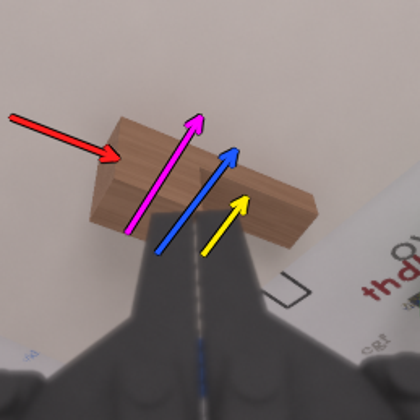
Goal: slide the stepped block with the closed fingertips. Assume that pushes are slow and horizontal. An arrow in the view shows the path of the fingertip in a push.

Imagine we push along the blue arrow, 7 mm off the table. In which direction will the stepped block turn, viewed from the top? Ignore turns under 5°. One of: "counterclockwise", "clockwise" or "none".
counterclockwise
